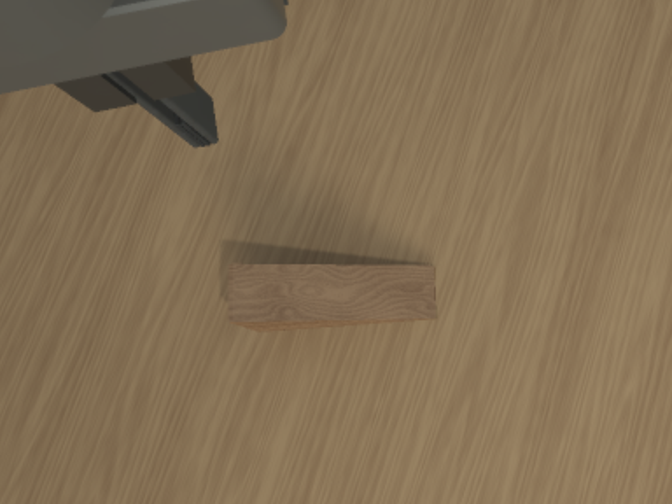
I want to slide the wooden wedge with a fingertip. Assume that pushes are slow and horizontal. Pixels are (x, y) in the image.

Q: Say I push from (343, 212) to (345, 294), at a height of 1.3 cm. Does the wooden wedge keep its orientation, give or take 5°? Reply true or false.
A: false

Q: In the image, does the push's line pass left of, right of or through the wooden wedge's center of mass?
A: Right of it

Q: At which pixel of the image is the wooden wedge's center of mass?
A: (313, 296)
